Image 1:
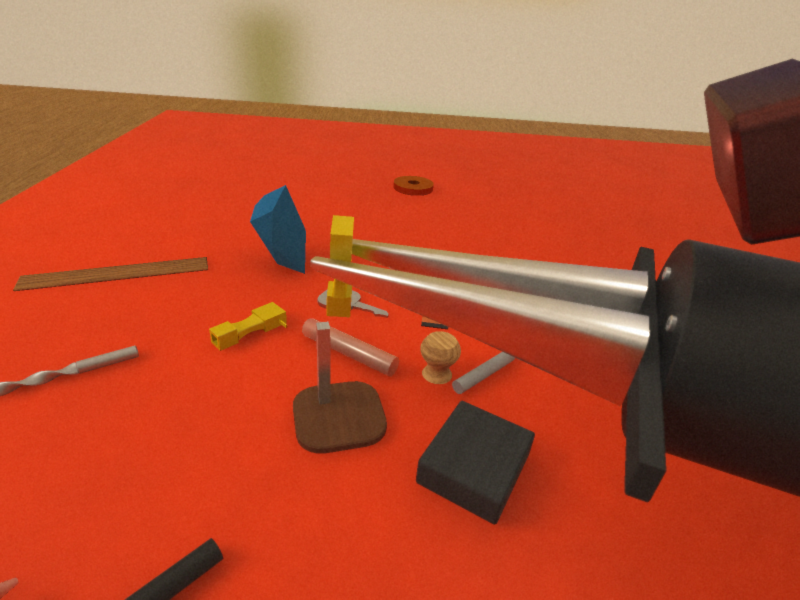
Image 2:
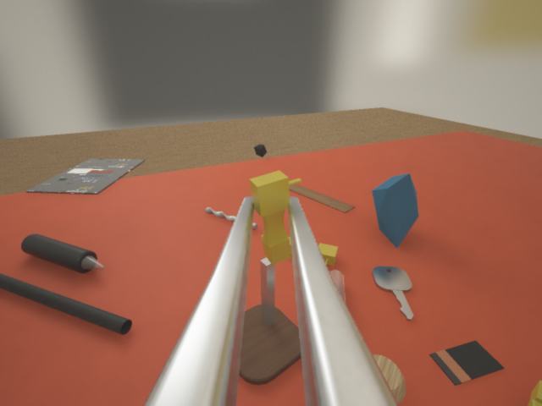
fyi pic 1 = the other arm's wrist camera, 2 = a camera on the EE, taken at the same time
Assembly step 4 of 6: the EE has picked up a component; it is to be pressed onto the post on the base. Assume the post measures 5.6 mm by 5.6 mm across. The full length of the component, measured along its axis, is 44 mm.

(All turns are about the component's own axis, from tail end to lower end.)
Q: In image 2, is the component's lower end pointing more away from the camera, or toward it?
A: Away

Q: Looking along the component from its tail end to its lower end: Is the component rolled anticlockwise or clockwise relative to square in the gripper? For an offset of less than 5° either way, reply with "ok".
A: Anticlockwise

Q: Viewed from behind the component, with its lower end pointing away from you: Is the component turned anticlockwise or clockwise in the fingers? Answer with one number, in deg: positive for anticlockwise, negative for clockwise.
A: 26
